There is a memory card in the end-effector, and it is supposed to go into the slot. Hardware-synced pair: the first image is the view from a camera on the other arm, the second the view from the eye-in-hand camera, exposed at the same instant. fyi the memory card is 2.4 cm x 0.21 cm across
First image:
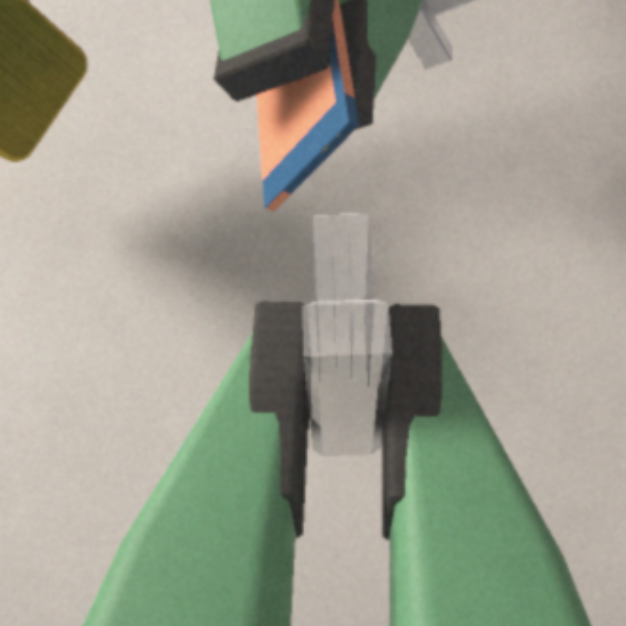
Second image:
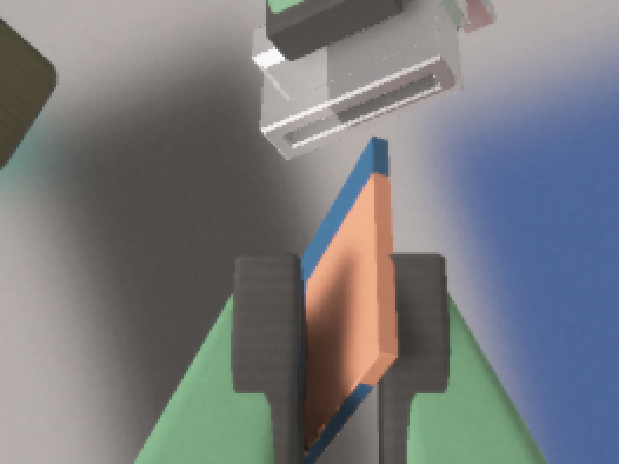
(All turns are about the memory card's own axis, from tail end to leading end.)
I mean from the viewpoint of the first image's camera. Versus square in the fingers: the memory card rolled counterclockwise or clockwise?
counterclockwise
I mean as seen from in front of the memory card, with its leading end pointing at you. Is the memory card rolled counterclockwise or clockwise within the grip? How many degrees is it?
23° counterclockwise
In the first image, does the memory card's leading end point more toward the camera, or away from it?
toward
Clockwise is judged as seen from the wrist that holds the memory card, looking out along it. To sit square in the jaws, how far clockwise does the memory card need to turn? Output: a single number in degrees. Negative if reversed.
-23
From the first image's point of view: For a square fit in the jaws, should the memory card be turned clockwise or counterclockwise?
clockwise
